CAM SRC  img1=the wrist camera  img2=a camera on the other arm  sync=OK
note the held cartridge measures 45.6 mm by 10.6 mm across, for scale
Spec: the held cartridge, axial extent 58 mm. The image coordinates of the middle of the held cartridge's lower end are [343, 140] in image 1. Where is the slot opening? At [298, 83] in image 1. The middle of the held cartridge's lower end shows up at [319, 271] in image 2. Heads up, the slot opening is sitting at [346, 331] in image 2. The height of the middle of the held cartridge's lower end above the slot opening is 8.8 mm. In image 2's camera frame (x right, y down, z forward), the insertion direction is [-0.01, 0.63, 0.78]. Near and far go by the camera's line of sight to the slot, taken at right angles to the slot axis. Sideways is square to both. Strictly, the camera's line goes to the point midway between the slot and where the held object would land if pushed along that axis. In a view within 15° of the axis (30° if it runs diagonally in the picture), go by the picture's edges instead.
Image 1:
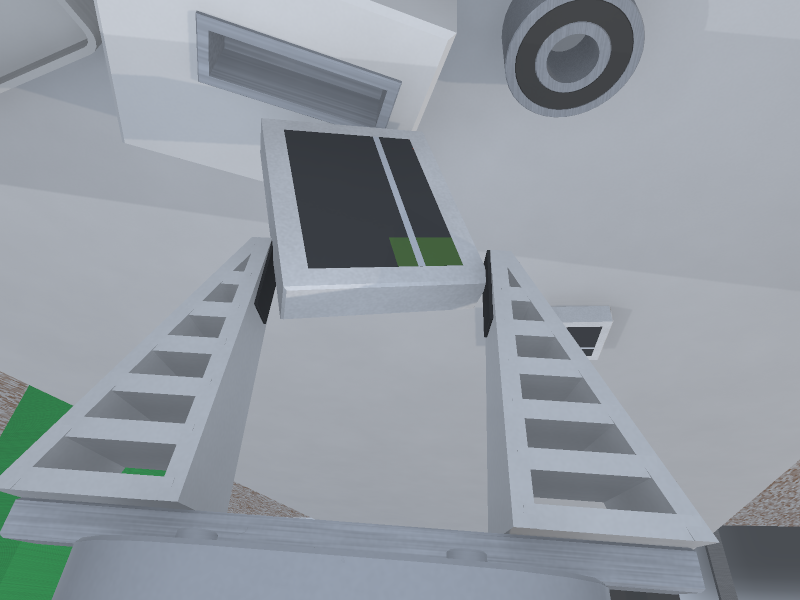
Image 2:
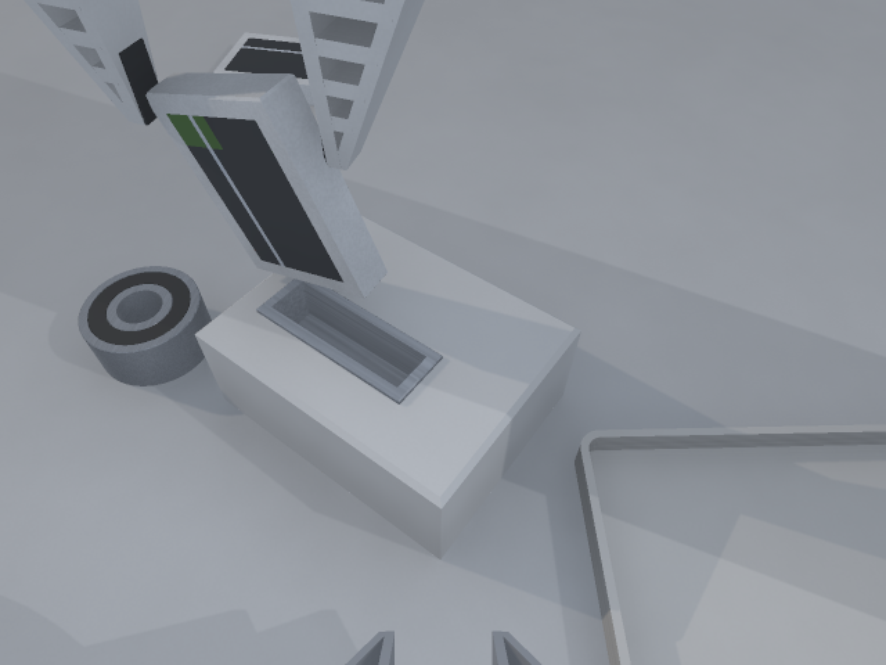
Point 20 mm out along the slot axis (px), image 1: [282, 127]
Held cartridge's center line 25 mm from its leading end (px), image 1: [360, 198]
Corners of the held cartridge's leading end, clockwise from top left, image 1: [263, 119], [419, 132], [411, 159], [262, 149]
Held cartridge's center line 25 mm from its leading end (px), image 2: [279, 201]
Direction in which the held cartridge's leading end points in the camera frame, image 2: [0.29, 0.66, 0.69]
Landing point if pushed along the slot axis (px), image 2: [323, 292]
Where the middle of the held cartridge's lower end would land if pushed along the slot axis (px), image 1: [347, 122]

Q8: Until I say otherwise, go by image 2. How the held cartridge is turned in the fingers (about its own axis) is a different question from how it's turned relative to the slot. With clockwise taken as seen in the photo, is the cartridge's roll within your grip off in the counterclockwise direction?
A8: No

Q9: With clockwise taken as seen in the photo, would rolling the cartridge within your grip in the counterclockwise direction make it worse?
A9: No

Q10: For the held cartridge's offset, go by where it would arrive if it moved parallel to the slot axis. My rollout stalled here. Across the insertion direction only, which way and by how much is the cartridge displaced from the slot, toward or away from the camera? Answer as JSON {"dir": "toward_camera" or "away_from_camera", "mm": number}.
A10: {"dir": "away_from_camera", "mm": 16.7}

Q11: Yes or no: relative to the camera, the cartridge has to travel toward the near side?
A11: Yes

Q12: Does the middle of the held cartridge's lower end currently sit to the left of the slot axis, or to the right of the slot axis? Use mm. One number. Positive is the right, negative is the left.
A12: -4.5

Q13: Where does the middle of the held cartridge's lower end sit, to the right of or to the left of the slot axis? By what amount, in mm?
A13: 4.5 mm left

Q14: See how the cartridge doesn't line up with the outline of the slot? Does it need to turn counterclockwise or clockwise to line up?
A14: clockwise

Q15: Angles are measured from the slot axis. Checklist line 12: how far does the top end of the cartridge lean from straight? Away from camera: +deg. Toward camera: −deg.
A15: 9°

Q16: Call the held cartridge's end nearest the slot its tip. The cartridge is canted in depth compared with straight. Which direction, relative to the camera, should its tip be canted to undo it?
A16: Away from the camera

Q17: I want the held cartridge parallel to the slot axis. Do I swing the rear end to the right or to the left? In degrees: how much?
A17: 16° right

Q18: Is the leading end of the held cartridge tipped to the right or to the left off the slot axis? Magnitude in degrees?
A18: 16° right
